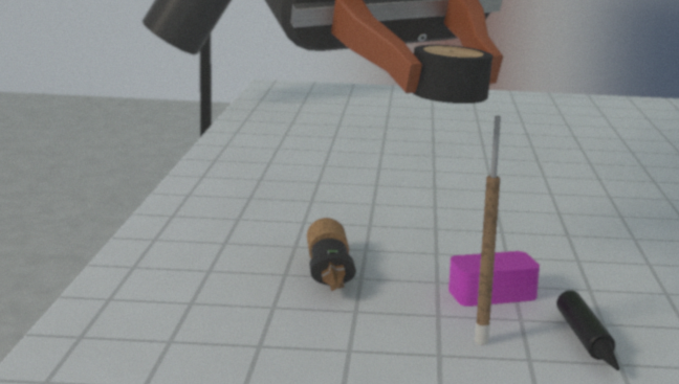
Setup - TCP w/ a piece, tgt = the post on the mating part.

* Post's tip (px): (497, 116)
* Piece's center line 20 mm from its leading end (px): (453, 54)
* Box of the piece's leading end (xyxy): [410, 86, 487, 104]
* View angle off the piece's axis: 78°
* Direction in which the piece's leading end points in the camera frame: [-0.09, 0.96, 0.25]
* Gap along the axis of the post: 11 mm
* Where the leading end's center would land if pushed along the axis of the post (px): (447, 118)
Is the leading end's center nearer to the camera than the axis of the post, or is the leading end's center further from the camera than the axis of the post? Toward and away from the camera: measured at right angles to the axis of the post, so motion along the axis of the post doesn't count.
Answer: Nearer
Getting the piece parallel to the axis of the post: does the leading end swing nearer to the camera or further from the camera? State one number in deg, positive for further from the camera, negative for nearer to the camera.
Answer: 1
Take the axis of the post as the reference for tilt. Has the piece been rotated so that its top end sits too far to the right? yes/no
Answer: yes
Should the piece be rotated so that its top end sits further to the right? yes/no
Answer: no
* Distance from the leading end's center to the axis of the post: 26 mm
